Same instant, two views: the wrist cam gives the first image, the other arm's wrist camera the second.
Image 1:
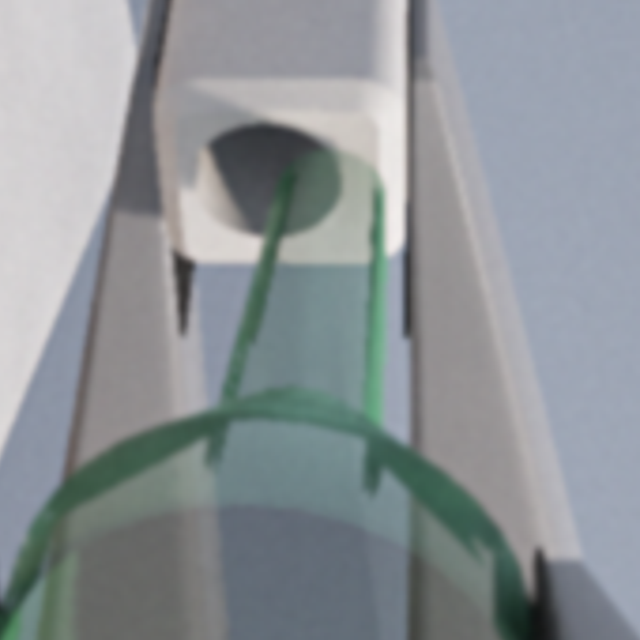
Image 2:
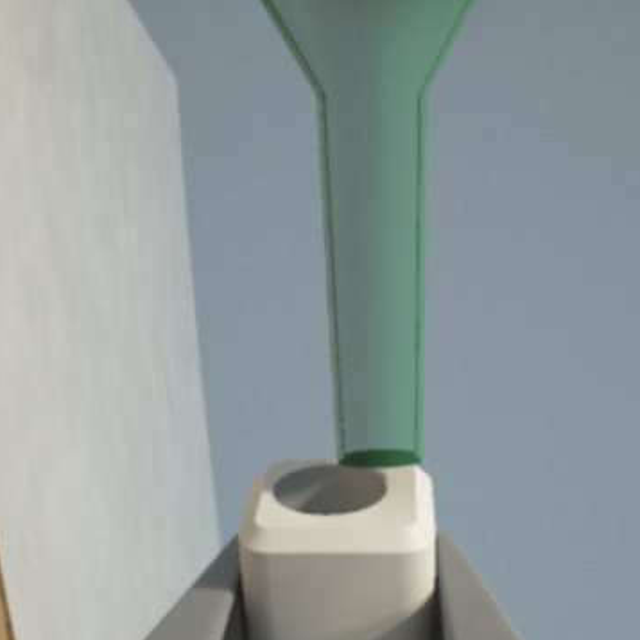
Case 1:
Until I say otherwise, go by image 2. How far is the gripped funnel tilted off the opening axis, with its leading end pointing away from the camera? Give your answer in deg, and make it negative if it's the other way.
-14.9

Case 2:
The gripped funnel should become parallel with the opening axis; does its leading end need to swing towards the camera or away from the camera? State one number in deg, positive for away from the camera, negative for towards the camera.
+14.9

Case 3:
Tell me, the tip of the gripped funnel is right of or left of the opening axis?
Right

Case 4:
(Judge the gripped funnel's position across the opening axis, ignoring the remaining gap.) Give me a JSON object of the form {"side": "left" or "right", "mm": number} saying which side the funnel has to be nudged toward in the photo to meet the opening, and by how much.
{"side": "left", "mm": 6.8}

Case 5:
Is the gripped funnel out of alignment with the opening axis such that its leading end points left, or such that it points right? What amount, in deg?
Right, 0.5°
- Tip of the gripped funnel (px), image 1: (331, 200)
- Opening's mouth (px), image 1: (266, 182)
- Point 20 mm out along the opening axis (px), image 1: (254, 316)
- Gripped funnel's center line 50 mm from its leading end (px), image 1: (292, 471)
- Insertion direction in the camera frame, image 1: [0.02, -0.79, 0.62]
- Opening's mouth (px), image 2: (329, 488)
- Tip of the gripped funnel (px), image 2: (380, 460)
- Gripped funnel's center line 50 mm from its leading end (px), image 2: (371, 85)
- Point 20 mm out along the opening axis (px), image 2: (325, 346)
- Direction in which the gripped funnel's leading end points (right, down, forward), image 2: [0.02, 0.96, 0.26]
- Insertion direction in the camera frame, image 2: [0.00, 0.86, 0.50]
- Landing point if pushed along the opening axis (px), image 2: (380, 486)
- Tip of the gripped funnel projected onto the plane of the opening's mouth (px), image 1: (333, 176)

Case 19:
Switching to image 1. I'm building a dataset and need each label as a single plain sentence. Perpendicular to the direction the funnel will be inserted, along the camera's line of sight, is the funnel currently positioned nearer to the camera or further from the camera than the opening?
It is positioned nearer to the camera.

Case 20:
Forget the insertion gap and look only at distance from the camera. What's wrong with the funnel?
Too close to the camera.

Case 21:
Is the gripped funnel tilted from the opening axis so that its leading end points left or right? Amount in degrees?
Right, 2.5°
